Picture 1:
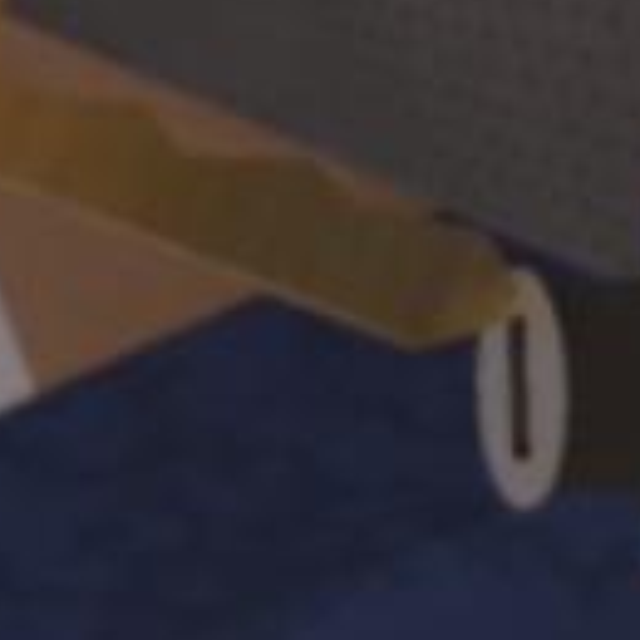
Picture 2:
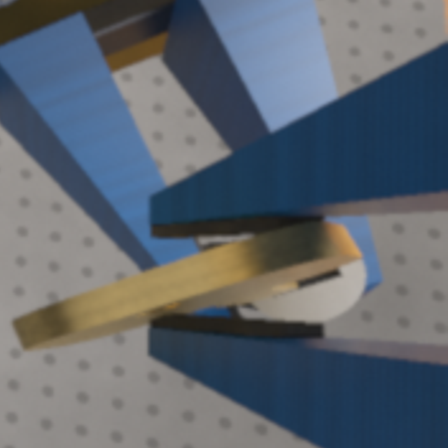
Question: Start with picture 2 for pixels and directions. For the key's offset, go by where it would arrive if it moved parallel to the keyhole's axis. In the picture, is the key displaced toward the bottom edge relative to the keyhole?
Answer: Yes
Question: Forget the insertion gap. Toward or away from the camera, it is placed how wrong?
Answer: Too much toward the camera
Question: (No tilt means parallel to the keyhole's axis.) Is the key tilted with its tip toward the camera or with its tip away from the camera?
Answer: It's tilted 27° with its tip away from the camera.
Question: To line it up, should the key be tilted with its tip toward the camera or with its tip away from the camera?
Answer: Tilt it 27° with its tip toward the camera.
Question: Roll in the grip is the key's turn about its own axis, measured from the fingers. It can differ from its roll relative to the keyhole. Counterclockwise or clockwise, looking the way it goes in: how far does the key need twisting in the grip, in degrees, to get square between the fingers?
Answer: clockwise, 23 degrees
